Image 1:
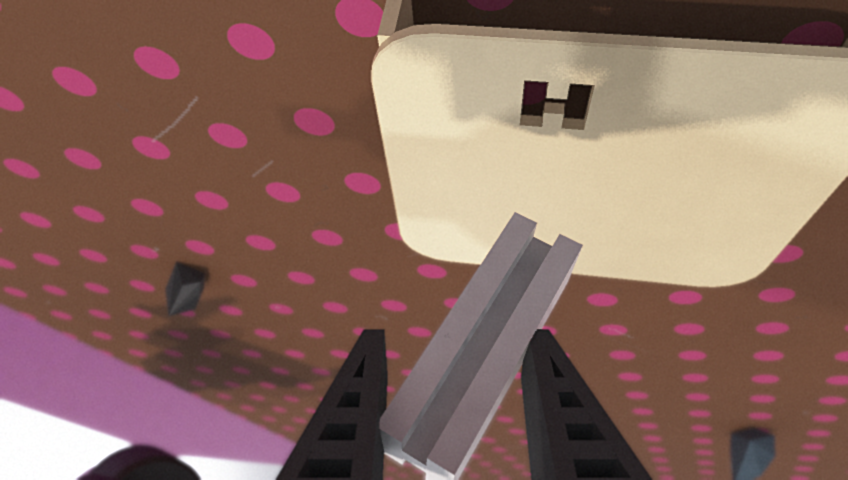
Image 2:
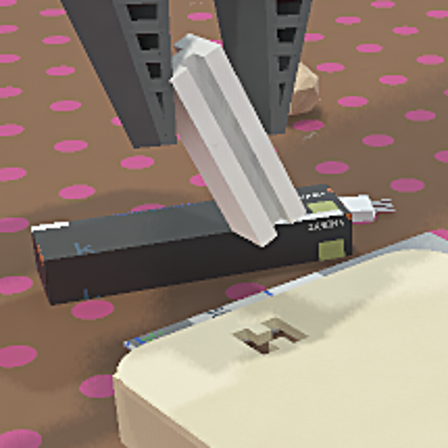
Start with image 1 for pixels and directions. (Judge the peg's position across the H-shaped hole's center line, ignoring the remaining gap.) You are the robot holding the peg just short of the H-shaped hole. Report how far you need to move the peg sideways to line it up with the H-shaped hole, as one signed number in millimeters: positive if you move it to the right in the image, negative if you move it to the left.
+0.7 mm
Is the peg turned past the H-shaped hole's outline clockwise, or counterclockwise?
clockwise
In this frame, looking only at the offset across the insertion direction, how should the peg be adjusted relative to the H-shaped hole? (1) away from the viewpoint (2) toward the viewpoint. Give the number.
2
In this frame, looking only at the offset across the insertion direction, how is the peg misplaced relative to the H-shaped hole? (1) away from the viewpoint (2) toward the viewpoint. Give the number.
1
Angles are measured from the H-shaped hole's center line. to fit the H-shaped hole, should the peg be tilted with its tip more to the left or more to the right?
left
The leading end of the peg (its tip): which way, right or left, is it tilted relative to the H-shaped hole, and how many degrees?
Right, 22°
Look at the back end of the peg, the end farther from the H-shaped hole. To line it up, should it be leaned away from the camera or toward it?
Away
